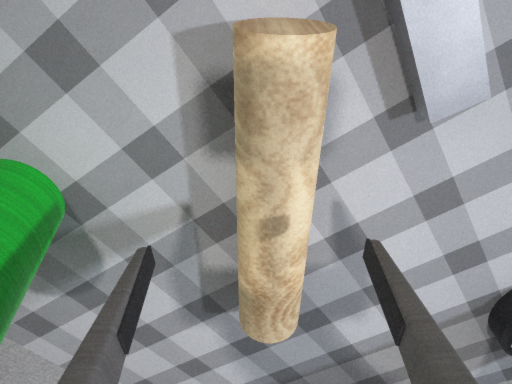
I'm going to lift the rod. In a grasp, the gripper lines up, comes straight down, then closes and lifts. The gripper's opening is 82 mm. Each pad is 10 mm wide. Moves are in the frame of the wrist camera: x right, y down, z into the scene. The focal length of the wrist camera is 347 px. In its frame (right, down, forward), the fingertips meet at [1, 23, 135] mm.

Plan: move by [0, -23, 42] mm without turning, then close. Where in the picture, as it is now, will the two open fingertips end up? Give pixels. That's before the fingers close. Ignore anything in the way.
[176, 193] and [337, 188]

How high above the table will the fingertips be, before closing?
22 mm

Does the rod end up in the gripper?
Yes.
